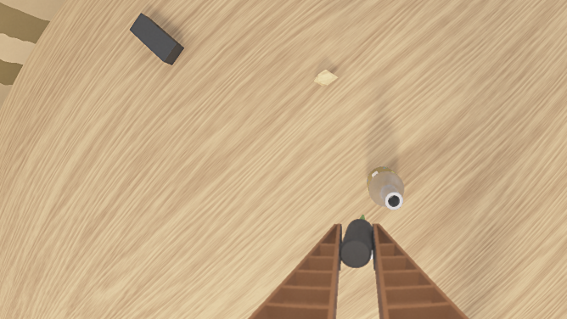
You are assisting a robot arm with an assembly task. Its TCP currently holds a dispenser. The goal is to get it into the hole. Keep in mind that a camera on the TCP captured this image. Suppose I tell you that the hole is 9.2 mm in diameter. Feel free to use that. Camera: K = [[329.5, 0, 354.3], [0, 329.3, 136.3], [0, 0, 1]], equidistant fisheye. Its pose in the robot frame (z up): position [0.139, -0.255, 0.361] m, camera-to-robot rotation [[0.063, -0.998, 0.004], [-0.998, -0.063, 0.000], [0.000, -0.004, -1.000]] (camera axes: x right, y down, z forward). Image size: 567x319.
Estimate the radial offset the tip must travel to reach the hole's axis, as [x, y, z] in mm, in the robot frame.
[5.0, -24.3, 0.0]
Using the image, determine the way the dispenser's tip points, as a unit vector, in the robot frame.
[0.00, -0.07, -1.00]
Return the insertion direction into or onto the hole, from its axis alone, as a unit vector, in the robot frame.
[0.00, 0.00, -1.00]
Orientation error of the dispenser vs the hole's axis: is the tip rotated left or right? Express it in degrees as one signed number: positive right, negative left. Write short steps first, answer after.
Tip at (363, 215)
50 mm back along its center line: (358, 237)
If it were straight, that would be at (365, 237)
The difference has a component of 6.7 px left
At about 1.92 px/mm, that's 6.7 / 1.92 = 3.5 mm
Its rear end leans asin(3.5 / 50) = 4° that way, so its tip points right
=> 4
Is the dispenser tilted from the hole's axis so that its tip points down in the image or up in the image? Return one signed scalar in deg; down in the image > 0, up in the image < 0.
0
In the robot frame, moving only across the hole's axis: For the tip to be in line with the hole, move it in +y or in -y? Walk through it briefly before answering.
Move right ≈ 24.6 mm, along [0.06, -1.00, 0.00]
Move down in the image ≈ -3.5 mm, along [-1.00, -0.06, 0.00]
y: 24.6 × -1.0 + -3.5 × -0.06 = -24.4 mm
=> -y
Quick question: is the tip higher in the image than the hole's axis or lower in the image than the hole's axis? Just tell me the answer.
lower
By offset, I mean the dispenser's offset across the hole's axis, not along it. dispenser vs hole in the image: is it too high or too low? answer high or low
low
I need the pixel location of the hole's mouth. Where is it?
(393, 201)
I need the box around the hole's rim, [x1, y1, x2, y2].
[388, 195, 399, 206]
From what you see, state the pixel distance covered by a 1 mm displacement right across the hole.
1.3
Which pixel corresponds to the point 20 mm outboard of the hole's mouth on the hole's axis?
(397, 206)
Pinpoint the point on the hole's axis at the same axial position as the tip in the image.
(399, 210)
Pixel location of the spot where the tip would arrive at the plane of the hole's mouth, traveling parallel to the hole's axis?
(361, 205)
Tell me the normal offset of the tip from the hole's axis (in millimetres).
24.8
